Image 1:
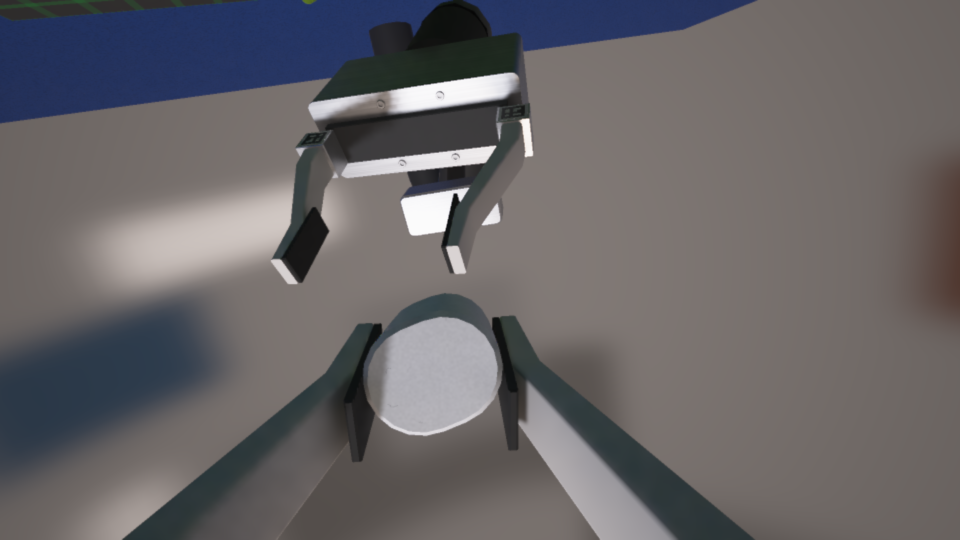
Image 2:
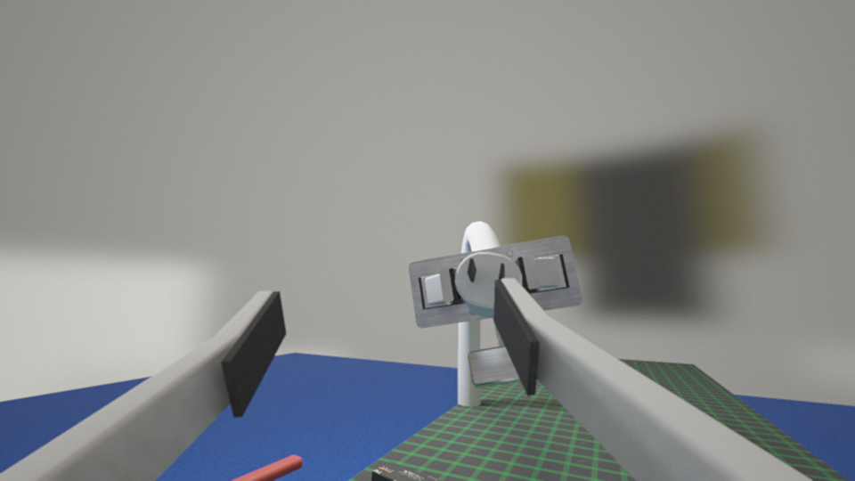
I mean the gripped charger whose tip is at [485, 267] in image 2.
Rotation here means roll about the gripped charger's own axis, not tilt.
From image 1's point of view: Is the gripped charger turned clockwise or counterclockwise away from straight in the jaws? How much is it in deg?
counterclockwise, 19 deg
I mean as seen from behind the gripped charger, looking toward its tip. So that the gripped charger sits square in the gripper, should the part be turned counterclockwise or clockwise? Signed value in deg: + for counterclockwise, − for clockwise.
-19
